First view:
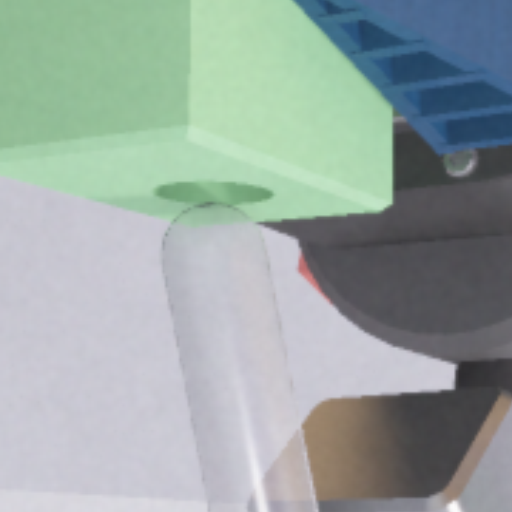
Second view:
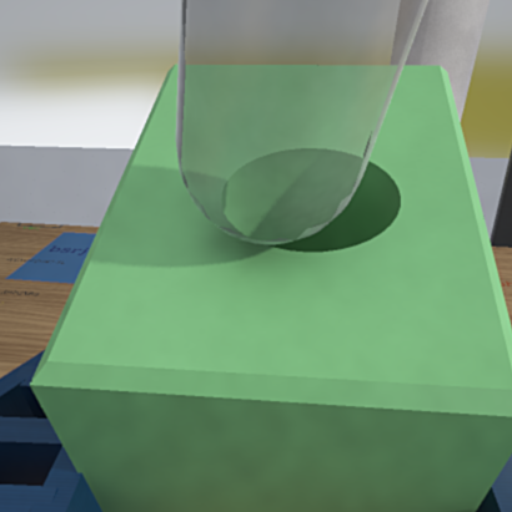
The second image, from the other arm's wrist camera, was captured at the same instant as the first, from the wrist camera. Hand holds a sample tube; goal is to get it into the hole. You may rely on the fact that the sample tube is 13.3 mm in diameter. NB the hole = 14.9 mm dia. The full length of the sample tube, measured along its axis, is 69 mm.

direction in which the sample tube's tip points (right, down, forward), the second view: [-0.13, 0.54, 0.83]
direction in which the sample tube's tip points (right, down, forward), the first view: [-0.20, -0.98, 0.07]
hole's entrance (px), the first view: [213, 193]
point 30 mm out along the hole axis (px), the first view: [209, 440]

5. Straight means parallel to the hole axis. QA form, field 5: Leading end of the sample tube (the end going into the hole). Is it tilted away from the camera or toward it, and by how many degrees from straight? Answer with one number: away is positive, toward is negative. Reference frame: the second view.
6°

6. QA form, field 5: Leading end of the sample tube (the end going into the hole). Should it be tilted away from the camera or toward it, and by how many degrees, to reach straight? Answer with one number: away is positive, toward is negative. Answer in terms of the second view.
-6°
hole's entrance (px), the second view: [310, 195]
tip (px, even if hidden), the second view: [257, 218]
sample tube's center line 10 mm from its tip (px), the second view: [280, 100]
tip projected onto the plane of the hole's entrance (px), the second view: [257, 223]
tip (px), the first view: [204, 204]

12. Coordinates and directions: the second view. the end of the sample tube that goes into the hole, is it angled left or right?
left

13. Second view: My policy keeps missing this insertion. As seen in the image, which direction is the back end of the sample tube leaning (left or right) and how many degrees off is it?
Right, 10 degrees
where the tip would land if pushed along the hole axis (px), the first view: [204, 201]
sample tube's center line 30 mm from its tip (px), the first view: [249, 439]

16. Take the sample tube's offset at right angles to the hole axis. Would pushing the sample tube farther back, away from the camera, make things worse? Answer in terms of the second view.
No

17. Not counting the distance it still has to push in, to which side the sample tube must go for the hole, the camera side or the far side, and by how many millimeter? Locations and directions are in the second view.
To the far side, 3.8 mm.
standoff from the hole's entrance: 0.4 mm

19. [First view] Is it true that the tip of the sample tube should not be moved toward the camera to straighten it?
No

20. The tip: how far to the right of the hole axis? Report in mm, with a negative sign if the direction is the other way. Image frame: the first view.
-1.1
